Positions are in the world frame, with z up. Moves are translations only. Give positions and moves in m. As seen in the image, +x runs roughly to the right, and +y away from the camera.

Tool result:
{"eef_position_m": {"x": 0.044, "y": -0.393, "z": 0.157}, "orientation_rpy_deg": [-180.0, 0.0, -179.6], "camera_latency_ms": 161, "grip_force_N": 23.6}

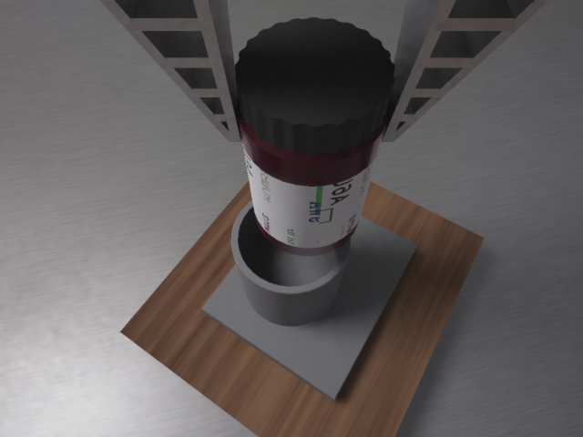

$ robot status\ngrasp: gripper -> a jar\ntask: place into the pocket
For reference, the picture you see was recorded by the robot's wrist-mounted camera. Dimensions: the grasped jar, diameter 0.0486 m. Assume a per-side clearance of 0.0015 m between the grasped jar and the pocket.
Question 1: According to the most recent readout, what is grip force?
23.6 N
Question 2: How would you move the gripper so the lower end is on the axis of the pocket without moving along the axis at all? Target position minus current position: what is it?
{"x": -0.008, "y": -0.007, "z": 0.000}
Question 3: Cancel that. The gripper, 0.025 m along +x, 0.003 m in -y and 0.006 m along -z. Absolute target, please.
{"x": 0.069, "y": -0.396, "z": 0.151}
